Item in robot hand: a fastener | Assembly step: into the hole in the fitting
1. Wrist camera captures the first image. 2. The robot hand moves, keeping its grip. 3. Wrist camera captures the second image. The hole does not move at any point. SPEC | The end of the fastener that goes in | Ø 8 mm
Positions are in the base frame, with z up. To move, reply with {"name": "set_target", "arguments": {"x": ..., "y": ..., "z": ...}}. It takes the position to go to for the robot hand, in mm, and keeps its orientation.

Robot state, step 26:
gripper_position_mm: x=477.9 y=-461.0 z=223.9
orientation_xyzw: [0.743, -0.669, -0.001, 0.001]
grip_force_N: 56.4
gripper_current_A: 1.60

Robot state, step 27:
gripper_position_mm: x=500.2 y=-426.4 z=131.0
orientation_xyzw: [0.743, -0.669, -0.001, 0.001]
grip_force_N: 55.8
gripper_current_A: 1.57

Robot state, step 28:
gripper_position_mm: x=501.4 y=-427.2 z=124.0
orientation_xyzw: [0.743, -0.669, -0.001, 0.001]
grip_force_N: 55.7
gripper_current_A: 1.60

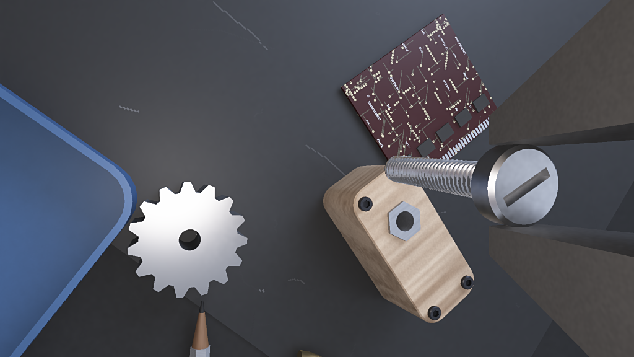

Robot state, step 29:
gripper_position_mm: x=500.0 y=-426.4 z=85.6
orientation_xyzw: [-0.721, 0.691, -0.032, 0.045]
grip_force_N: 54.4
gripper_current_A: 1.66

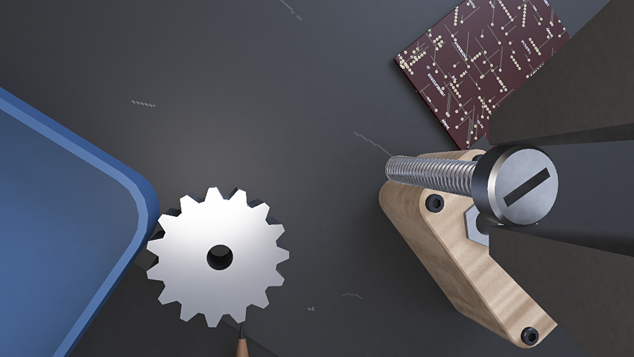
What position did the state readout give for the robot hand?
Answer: x=500.0 y=-426.4 z=85.6

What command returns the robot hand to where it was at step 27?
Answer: {"name": "set_target", "arguments": {"x": 500.2, "y": -426.4, "z": 131.0}}
